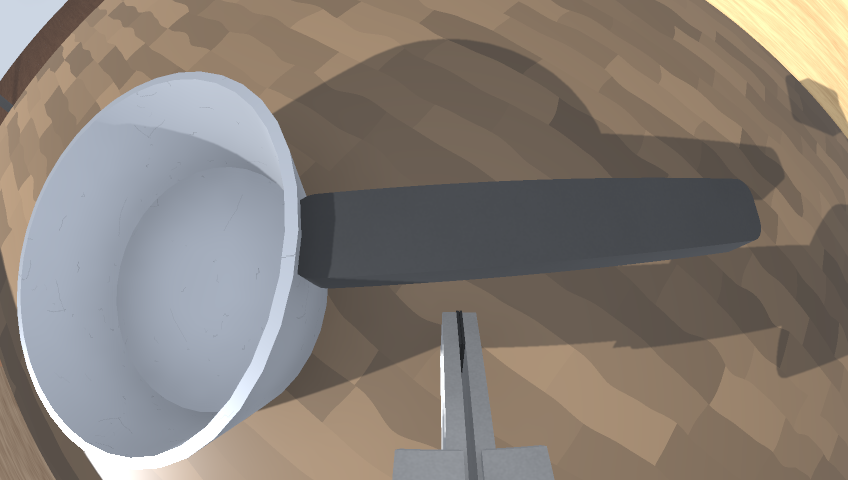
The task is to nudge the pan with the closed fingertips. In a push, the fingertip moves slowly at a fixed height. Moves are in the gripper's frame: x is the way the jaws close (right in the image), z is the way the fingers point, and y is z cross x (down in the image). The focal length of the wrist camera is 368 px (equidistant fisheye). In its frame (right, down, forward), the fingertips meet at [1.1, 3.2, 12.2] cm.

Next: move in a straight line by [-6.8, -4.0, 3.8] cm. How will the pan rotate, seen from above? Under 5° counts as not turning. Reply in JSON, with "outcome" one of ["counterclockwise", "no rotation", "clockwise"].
{"outcome": "counterclockwise"}

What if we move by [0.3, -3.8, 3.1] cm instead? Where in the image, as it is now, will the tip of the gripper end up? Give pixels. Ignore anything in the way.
[465, 197]

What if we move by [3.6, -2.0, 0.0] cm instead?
[569, 284]

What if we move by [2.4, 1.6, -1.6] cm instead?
[526, 397]

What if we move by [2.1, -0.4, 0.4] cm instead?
[517, 317]
